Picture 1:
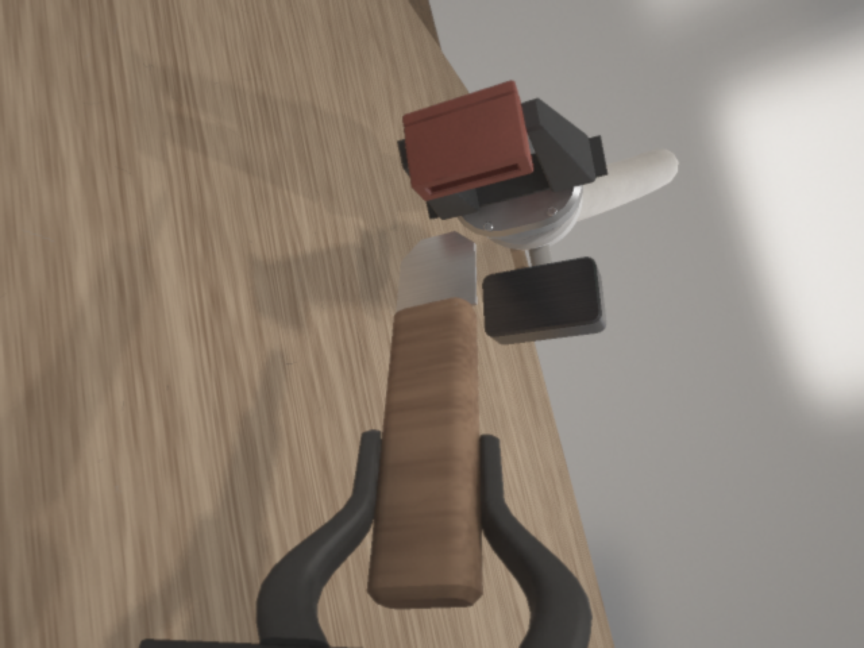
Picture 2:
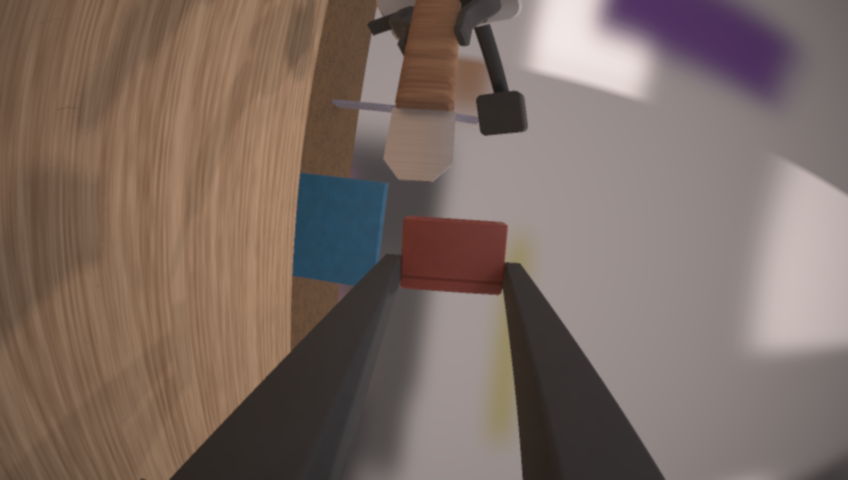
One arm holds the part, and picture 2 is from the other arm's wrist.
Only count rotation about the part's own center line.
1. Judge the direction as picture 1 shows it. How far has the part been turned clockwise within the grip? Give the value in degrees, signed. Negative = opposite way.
-22.5
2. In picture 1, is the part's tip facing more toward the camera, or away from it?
Away
